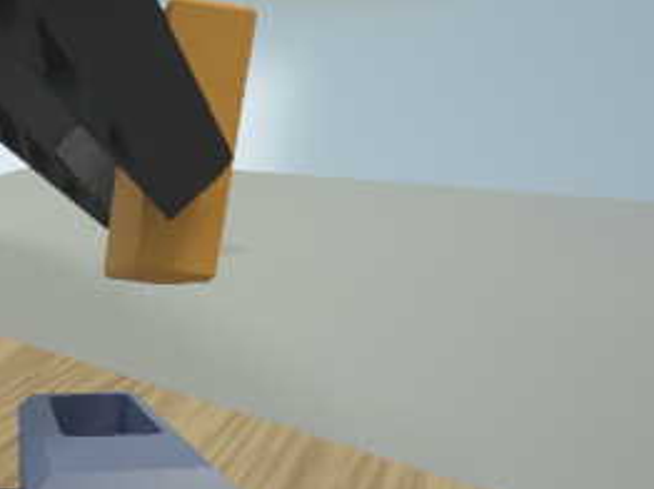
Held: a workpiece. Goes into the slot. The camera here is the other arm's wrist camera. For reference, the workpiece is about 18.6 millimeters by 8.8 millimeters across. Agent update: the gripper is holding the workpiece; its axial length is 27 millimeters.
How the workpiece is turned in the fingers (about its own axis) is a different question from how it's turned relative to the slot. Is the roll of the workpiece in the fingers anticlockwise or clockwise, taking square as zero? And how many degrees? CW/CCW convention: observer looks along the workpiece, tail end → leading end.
10° anticlockwise
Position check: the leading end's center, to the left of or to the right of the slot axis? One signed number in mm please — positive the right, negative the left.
+6.2
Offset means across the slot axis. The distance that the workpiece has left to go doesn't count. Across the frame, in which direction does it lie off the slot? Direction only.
right
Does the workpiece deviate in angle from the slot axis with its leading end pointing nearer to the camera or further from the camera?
nearer
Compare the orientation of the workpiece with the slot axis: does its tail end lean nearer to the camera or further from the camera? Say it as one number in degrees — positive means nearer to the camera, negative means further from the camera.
-4
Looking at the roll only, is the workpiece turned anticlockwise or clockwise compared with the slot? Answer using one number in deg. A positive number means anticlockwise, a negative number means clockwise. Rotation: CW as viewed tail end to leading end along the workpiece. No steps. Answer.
0
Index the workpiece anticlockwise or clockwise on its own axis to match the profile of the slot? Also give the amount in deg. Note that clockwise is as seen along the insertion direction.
0°
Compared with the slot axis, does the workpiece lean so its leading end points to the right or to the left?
left
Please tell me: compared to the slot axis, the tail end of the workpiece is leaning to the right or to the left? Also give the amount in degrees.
7° right
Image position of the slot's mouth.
(98, 412)
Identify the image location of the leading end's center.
(151, 280)
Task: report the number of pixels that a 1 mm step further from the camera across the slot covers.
1.9
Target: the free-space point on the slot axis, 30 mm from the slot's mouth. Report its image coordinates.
(99, 167)
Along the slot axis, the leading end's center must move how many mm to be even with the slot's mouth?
16.7 mm
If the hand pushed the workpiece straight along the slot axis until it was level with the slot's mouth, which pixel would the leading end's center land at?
(148, 417)
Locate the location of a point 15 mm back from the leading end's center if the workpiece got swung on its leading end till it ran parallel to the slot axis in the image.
(153, 146)
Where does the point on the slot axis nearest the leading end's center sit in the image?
(99, 280)
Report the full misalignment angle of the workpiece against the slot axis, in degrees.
8
